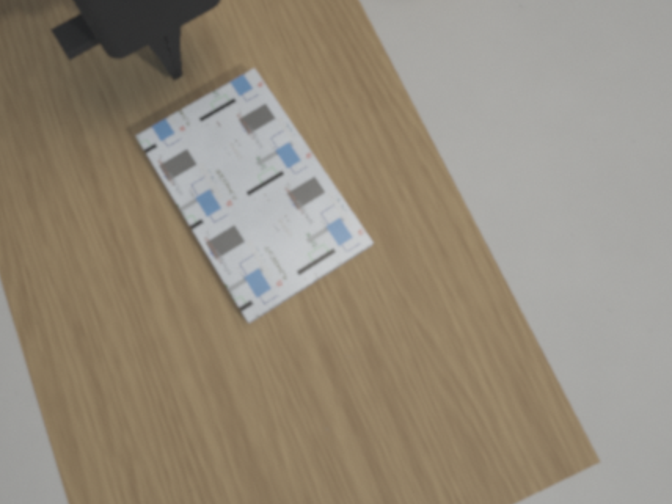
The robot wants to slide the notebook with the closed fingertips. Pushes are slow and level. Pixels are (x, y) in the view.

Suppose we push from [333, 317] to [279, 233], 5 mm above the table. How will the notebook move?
It slides along with almost no turn.
